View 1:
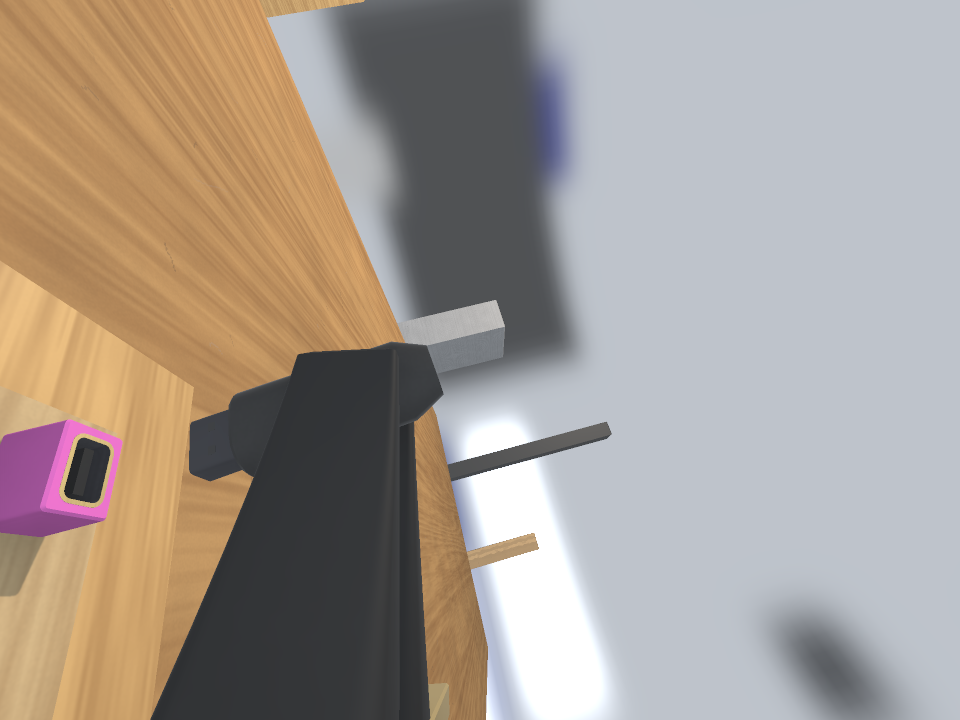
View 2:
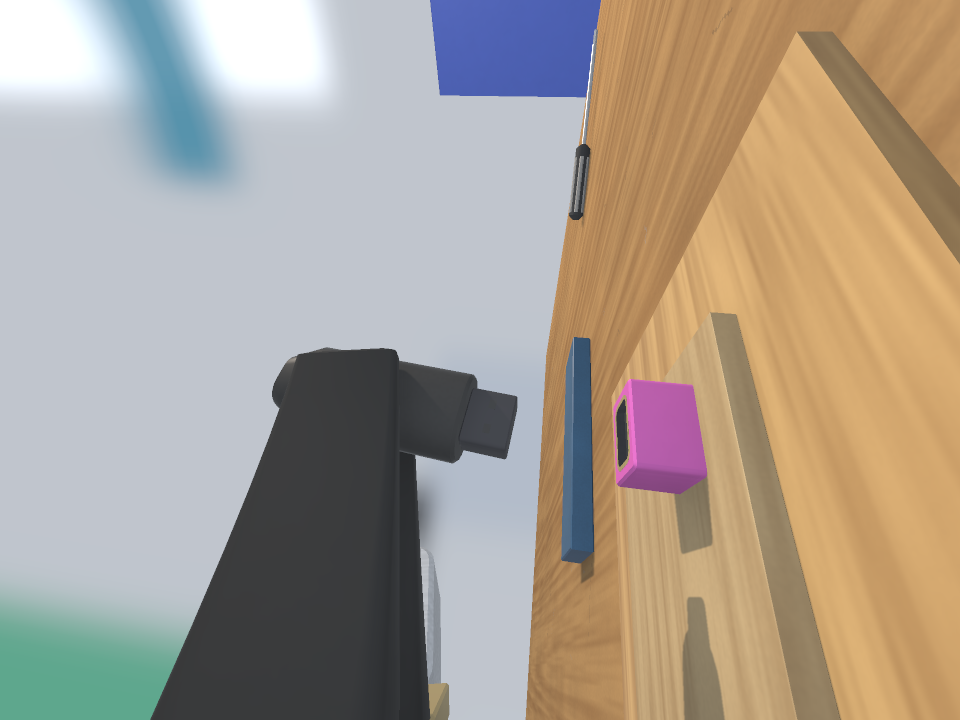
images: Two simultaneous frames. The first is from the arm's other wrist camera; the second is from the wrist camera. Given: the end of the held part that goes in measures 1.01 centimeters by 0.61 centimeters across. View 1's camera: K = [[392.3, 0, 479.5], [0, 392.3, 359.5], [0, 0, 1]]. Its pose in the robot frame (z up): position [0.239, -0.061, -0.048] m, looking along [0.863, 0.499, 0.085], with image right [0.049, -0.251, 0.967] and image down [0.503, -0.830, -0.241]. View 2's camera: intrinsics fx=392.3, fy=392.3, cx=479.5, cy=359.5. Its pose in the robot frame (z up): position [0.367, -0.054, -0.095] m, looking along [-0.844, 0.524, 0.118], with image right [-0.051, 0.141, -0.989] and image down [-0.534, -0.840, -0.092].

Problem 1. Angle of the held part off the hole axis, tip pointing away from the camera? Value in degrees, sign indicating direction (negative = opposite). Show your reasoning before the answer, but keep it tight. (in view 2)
Tip at (512, 427)
10 mm back along its center line: (456, 416)
If it were straight, that would be at (454, 421)
The difference has a component of 0.5 px further from the camera
At about 0.94 px/mm, that's 0.5 / 0.94 = 0.5 mm
Its tail end leans asin(0.5 / 10) = 3° that way, so its tip points nearer to the camera
Final answer: -3
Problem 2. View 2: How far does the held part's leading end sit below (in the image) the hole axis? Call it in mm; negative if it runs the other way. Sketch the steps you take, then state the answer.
Tip at (512, 427), hole at (622, 432)
Gap along the axis ≈ 18.5 mm
Pushed straight in, it lands at (623, 440)
Its miss has a component of 7.4 px toward the bottom of the picture
Scale that way ≈ 6.05 px/mm
Offset = 7.4 / 6.05 = 1.2 mm
Final answer: 1.2
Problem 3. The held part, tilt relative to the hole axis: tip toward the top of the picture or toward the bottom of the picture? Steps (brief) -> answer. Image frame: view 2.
Tip at (512, 427)
10 mm back along its center line: (456, 416)
If it were straight, that would be at (454, 421)
The difference has a component of 5.3 px toward the top of the picture
At about 5.78 px/mm, that's 5.3 / 5.78 = 0.9 mm
Its tail end leans asin(0.9 / 10) = 5° that way, so its tip points toward the bottom of the picture
Final answer: Down
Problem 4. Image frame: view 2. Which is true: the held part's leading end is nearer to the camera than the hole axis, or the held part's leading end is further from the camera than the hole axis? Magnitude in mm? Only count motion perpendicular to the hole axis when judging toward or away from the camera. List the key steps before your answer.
View 2: tip at (512, 427), hole at (622, 432)
View 1: tip at (200, 451), hole at (88, 470)
Let g be the gap along the axis, d the offset away from view 2's camera, and s the offset downward in view 2
s ≈ 1.2 mm
In view 2 it looks 17.7 mm out along the axis: 0.97 g + 0.24 d = 17.7
In view 1 it looks 1.6 mm across the axis (down is positive): -0.78 d + 0.62 s = 1.6
Solving: g = 18.5 mm, d = -1.1 mm
Final answer: Nearer, 1.1 mm
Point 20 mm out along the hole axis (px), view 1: (208, 440)
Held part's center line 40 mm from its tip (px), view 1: (418, 375)
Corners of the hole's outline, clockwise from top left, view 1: (79, 435), (111, 447), (98, 504), (61, 497)
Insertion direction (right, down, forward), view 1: [-0.97, 0.24, -0.09]
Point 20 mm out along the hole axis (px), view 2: (504, 419)
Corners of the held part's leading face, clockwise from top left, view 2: (518, 394), (517, 408), (506, 461), (505, 449)
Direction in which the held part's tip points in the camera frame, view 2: [0.97, 0.17, -0.18]
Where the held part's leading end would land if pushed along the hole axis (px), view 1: (89, 479)
